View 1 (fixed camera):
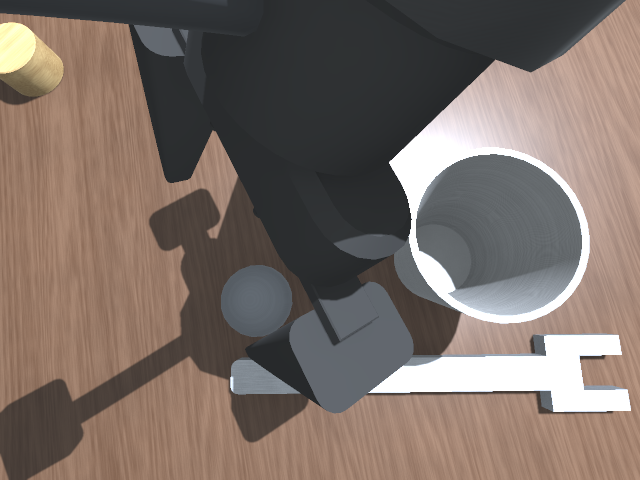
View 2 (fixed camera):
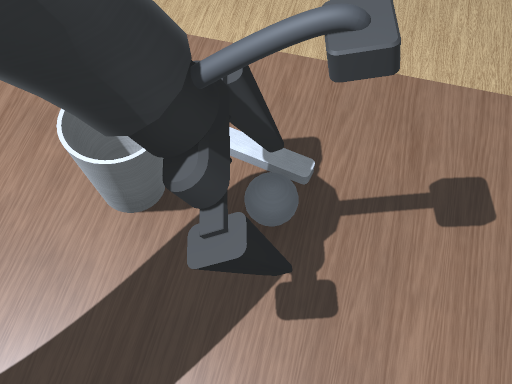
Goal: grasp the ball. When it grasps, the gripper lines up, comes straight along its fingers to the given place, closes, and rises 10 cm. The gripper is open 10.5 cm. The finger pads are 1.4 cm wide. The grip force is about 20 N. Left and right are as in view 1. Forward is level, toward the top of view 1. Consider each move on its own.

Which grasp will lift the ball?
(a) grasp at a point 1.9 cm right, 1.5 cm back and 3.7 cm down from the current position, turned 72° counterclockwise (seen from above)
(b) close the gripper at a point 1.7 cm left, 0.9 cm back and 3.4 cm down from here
(a)
